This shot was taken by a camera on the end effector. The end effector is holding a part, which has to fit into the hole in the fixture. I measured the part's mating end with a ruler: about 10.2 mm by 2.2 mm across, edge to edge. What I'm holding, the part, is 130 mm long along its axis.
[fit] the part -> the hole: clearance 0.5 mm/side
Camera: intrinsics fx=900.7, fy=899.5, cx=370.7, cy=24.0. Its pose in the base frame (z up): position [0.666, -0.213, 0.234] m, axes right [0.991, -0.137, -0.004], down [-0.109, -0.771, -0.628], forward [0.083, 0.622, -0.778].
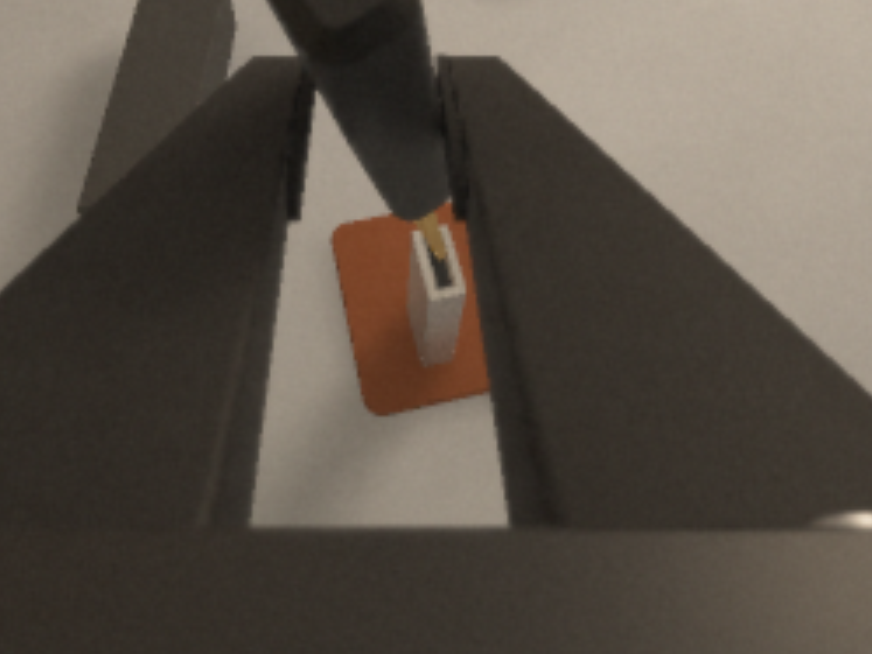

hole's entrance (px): (438, 261)
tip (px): (429, 237)
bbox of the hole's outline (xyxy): [425, 236, 452, 287]
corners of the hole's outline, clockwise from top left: (425, 239), (439, 236), (452, 284), (438, 287)
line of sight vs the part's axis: 9.3°
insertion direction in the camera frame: [0.00, 0.63, 0.78]
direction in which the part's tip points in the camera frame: [0.12, 0.37, 0.92]
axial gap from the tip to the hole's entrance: 19 mm
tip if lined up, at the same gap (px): (443, 222)
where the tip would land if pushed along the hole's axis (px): (425, 275)

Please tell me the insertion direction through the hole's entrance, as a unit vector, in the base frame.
[0.00, 0.00, -1.00]

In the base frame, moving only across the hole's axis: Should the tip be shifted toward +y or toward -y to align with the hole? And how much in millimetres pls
+y, 3 mm

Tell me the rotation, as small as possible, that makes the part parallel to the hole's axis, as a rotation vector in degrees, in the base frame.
[-16, 9, 0]

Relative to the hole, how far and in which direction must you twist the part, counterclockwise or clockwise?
Twist it 18.7° clockwise.

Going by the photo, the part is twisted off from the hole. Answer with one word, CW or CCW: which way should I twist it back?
CW

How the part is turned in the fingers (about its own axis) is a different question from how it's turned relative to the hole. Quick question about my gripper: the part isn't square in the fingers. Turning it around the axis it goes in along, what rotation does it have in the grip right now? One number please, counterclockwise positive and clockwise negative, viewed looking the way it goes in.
31.7°

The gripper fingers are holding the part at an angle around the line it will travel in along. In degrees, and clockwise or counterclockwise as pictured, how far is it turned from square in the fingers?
31.7 degrees, counterclockwise

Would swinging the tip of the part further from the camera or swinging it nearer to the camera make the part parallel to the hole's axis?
nearer

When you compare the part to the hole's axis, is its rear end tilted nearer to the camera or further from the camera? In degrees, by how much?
nearer, 17.6°

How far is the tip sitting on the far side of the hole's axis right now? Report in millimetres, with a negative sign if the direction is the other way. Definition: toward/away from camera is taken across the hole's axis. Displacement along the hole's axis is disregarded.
-4

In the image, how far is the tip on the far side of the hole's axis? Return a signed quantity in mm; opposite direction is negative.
-4

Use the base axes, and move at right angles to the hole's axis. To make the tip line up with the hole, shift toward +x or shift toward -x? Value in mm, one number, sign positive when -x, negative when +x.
-3

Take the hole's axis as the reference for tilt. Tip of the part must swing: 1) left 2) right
1

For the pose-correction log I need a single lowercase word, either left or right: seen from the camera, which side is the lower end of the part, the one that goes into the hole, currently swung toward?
right
